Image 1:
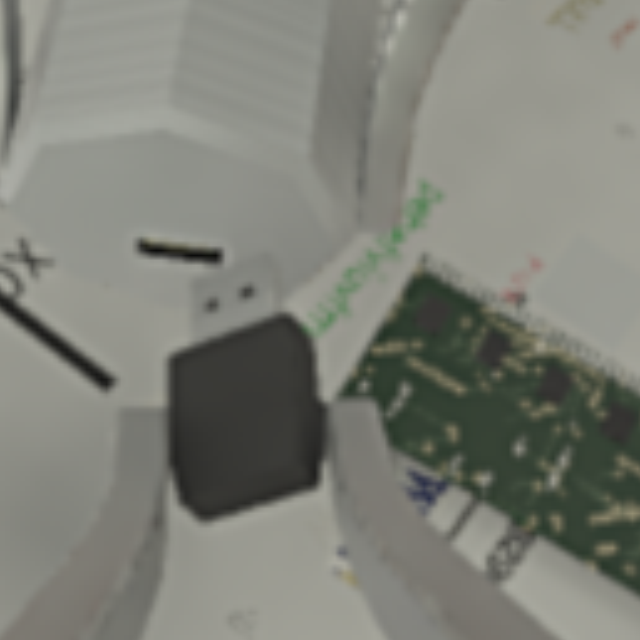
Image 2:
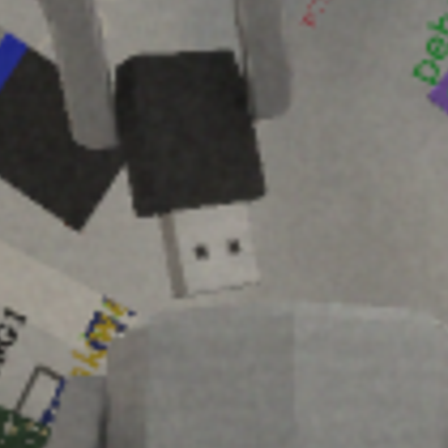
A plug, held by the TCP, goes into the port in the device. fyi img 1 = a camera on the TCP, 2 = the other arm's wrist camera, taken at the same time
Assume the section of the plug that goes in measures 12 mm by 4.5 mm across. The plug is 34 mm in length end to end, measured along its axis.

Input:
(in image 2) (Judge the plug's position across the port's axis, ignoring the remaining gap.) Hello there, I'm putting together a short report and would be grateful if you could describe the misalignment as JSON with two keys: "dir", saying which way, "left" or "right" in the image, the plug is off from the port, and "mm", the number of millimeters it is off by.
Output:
{"dir": "left", "mm": 8.6}

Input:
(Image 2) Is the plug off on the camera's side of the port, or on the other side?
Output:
the camera's side

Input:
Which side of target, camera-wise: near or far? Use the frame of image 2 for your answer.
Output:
Near.

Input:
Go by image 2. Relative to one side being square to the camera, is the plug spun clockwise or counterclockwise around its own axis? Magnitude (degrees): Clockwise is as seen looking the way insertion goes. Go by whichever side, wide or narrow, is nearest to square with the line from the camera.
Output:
Counterclockwise, 29°

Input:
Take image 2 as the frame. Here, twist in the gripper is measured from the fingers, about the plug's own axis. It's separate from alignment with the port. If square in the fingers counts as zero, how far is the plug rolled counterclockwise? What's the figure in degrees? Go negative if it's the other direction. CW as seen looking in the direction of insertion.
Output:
28

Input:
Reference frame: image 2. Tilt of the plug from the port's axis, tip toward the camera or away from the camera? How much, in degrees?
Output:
Away, 10°

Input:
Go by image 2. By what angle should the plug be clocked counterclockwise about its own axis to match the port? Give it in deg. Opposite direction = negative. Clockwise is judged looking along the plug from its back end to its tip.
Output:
-30

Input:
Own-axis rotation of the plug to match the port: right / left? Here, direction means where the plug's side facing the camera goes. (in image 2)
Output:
Left

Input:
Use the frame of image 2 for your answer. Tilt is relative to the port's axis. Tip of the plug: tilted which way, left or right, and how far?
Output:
10° to the right
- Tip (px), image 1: (235, 275)
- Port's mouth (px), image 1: (180, 251)
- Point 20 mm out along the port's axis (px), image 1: (155, 380)
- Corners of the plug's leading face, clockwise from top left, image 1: (188, 280), (268, 250), (283, 269), (205, 298)
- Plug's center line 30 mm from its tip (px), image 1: (247, 467)
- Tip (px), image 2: (217, 291)
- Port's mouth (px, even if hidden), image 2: (277, 336)
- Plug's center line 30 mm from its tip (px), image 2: (179, 83)
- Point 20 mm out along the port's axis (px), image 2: (277, 201)
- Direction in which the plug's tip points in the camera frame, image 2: [0.18, 0.98, -0.06]
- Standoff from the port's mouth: 5.5 mm
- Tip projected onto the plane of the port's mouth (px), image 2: (217, 330)
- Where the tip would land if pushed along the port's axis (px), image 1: (241, 240)

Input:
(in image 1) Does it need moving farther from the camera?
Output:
Yes.

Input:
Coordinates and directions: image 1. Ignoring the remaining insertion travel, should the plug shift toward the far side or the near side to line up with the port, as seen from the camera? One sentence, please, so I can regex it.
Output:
It should shift toward the far side.
